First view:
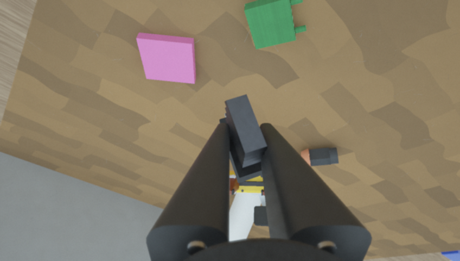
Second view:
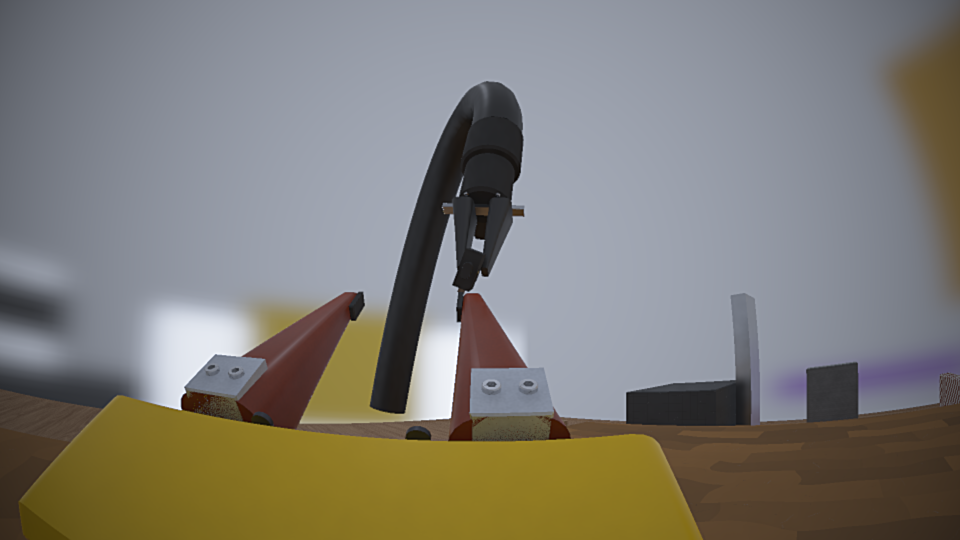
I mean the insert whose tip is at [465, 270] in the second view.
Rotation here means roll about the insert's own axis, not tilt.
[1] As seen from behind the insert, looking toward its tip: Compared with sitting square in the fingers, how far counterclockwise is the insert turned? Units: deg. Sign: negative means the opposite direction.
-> +19

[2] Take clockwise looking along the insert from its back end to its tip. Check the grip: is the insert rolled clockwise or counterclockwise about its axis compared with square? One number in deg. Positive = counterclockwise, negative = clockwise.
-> +19

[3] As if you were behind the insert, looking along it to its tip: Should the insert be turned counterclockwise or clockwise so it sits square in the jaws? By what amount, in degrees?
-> 19 degrees clockwise

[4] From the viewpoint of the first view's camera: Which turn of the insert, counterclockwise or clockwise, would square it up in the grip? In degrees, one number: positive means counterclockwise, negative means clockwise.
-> -19
